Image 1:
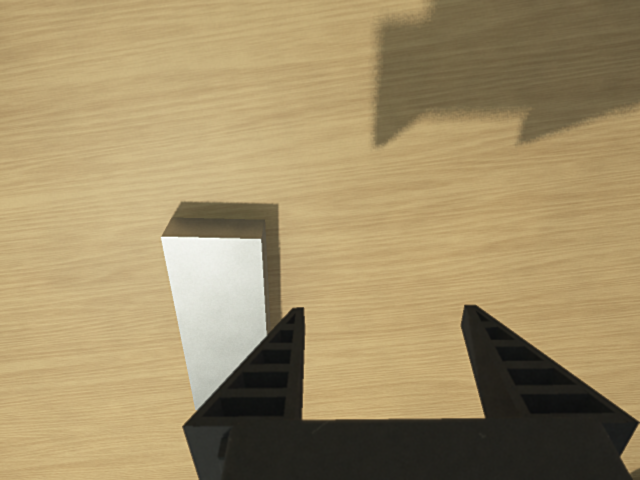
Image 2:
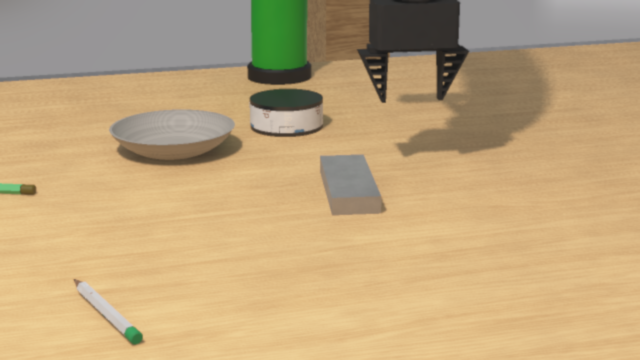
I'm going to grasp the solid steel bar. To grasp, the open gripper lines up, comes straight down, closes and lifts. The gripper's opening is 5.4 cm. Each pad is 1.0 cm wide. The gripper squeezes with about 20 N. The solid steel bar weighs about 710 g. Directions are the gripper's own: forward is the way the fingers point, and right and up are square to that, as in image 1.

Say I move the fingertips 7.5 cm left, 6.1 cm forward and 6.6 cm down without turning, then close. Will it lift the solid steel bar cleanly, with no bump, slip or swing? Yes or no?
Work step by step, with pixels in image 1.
Open fingertips: (175, 333) and (275, 331)
Their height above the table: 1.0 cm
Way in: clear.
The fingers overlap it by 0.7 cm from their tips.
Width at the pads: 4.4 cm
Once gripped, the pads press on it head-on.
Weight: about 710 g
Center of mass: (226, 324), 0.5 cm horizontally from the middle of where it's gripped
The pads can hold that.
Answer: Yes
